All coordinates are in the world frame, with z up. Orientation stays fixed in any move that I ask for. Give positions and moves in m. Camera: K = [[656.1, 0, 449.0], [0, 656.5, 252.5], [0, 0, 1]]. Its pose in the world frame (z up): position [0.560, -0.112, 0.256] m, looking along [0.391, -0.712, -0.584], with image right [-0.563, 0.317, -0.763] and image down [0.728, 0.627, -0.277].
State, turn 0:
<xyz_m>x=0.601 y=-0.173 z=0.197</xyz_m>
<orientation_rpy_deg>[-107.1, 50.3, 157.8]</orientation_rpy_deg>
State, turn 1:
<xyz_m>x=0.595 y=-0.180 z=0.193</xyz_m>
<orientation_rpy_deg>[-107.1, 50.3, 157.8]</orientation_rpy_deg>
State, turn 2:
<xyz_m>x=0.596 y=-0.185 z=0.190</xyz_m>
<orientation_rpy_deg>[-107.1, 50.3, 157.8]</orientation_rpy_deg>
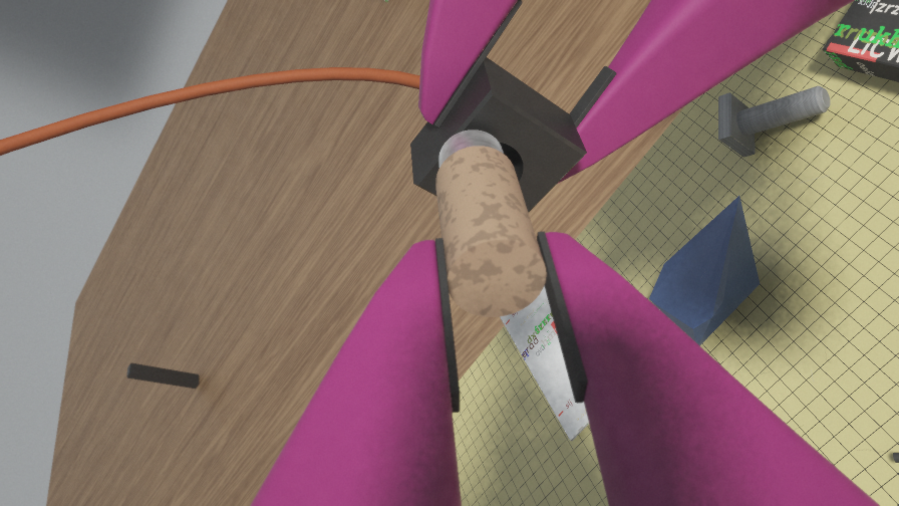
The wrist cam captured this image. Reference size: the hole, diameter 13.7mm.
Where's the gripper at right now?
x=0.596 y=-0.185 z=0.190
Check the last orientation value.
[-107.1, 50.3, 157.8]
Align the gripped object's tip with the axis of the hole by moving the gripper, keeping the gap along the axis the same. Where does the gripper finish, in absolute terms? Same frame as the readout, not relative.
x=0.597 y=-0.184 z=0.184
